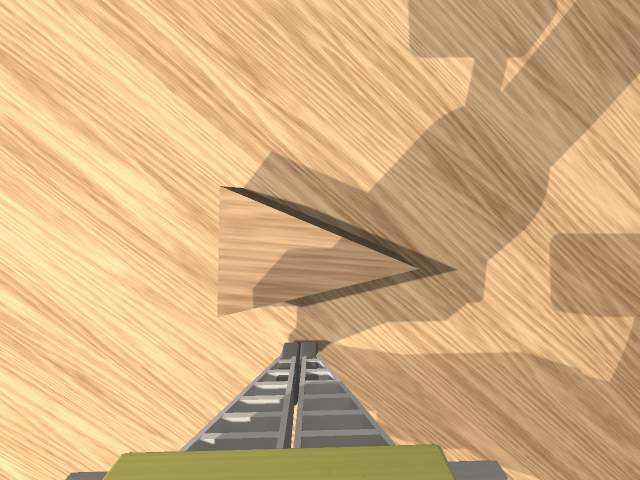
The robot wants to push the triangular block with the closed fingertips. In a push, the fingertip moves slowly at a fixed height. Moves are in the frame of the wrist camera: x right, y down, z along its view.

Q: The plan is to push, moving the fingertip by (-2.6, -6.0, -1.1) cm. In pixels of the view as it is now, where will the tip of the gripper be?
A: (253, 253)

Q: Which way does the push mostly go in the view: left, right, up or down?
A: up

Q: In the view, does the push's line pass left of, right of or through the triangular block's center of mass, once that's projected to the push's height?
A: Left of it

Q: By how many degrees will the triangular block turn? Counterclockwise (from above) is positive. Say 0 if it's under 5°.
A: -22
